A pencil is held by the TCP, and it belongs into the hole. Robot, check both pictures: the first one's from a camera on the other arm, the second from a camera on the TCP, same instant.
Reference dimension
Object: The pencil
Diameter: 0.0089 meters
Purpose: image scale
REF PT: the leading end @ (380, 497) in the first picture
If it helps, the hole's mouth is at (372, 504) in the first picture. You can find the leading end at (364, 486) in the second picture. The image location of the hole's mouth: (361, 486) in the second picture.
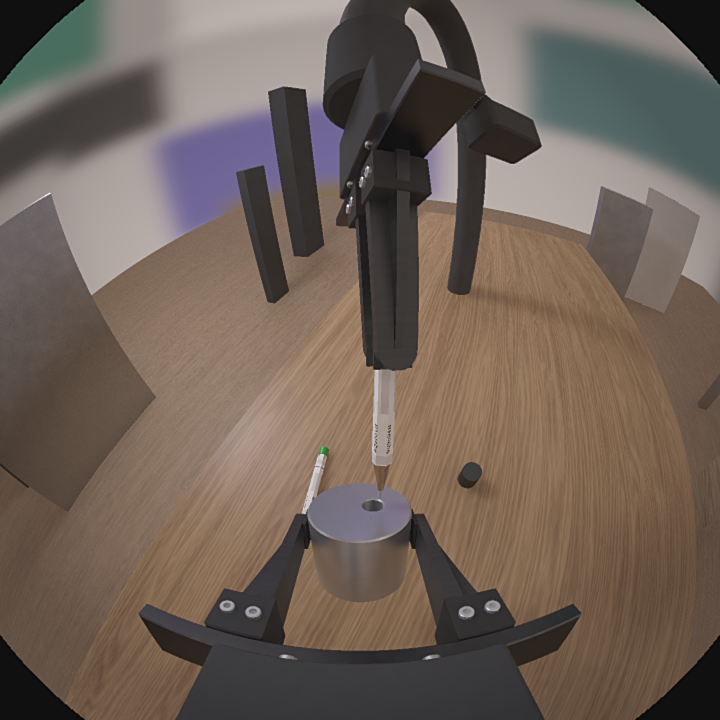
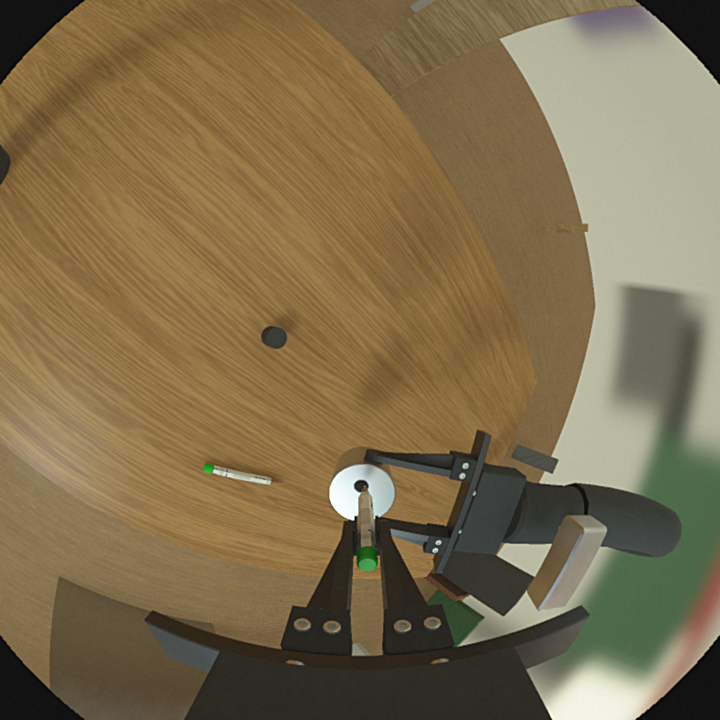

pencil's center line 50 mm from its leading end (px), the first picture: (384, 393)
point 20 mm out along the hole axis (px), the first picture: (372, 469)
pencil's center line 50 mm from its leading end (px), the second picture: (365, 520)
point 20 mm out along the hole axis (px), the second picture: (360, 498)
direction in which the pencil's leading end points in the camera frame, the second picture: [0.00, 0.05, 1.00]
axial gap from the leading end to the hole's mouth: 5.3 mm
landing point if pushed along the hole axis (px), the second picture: (364, 483)
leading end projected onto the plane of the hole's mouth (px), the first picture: (379, 506)
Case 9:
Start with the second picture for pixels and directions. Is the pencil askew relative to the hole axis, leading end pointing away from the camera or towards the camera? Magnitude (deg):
away, 2°
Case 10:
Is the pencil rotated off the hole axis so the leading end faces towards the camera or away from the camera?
away
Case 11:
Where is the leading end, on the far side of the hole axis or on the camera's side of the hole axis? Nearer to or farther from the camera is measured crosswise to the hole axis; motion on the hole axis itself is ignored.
camera's side
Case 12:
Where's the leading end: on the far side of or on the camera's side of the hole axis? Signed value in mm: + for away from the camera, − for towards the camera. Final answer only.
-2.7
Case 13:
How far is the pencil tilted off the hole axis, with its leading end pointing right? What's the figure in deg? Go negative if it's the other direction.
-1
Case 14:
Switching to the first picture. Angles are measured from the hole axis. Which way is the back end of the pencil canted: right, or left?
It's canted right.
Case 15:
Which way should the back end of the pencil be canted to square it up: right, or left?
It should be canted left.
